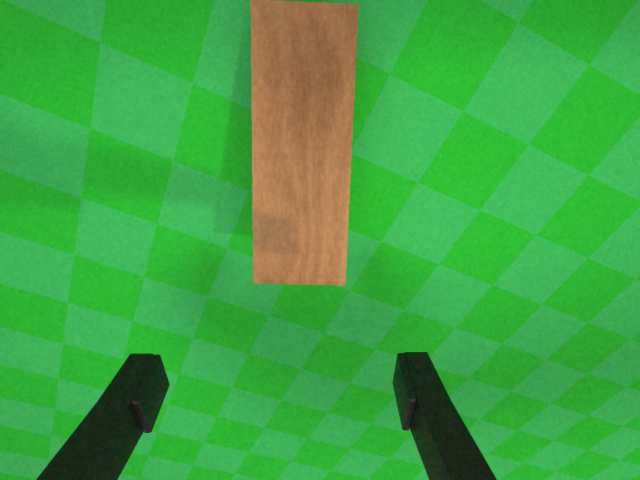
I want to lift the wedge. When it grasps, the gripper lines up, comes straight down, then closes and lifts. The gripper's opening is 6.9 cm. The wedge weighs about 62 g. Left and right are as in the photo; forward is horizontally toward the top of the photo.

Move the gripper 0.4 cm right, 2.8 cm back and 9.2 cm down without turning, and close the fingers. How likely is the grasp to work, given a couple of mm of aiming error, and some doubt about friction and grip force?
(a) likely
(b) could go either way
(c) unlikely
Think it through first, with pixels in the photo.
Open fingertips: (240, 265) and (366, 265)
Their height above the table: 0.8 cm
Way in: clear.
Between the pads: nothing. They close 0.5 cm to the side of it.
Answer: c

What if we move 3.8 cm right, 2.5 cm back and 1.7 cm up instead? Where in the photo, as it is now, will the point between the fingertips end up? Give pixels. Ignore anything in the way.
(409, 470)

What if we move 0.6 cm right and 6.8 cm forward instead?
(289, 145)

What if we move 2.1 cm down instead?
(285, 318)

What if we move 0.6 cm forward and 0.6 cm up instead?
(277, 371)
